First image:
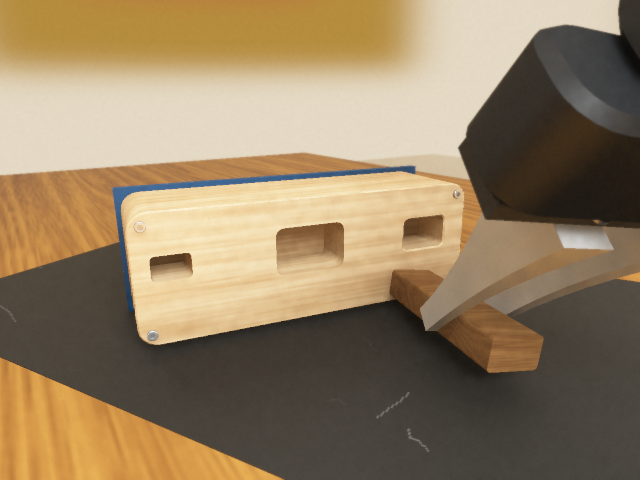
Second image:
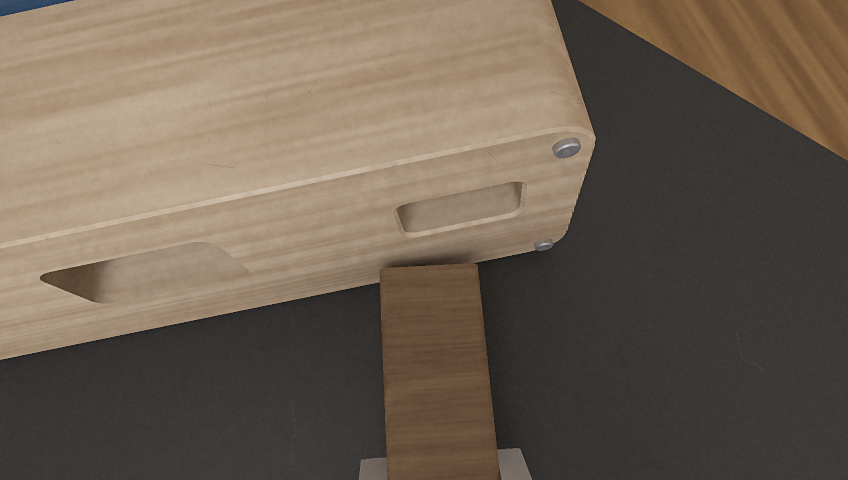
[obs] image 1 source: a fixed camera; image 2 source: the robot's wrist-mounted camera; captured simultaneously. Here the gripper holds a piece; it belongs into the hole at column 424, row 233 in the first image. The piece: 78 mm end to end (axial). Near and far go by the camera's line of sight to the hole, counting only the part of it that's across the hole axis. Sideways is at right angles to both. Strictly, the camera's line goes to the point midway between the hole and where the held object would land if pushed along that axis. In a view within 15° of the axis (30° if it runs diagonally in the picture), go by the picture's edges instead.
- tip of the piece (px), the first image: (410, 282)
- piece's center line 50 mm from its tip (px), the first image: (468, 322)
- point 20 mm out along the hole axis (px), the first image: (449, 243)
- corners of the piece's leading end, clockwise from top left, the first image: (392, 269), (431, 270), (427, 295), (388, 295)
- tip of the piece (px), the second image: (428, 275)
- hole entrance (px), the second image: (461, 211)
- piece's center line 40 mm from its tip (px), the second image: (441, 465)
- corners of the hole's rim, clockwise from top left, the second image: (394, 207), (523, 181), (520, 214), (406, 238)
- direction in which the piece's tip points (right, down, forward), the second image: [-0.07, -0.92, 0.38]
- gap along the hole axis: 3.8 mm
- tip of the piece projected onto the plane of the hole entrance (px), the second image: (425, 260)
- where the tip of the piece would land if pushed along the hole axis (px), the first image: (405, 280)

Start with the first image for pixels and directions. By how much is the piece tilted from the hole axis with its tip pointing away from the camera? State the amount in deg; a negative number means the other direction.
6.2

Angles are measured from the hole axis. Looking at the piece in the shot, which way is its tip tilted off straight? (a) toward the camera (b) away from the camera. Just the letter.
b

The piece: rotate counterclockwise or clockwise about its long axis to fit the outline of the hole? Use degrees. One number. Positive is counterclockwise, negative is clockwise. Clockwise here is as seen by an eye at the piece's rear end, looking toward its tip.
7.6

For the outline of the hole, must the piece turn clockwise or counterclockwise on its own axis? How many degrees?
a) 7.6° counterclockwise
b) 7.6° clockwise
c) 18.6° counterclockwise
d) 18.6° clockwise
a

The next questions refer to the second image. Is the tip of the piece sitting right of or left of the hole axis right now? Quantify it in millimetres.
left, 9.4 mm

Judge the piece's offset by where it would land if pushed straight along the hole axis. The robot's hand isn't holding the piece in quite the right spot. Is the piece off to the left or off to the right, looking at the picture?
It's off to the left.

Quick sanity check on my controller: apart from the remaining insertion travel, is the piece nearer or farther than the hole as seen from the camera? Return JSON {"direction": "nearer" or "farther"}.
{"direction": "farther"}

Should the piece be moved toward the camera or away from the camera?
toward the camera
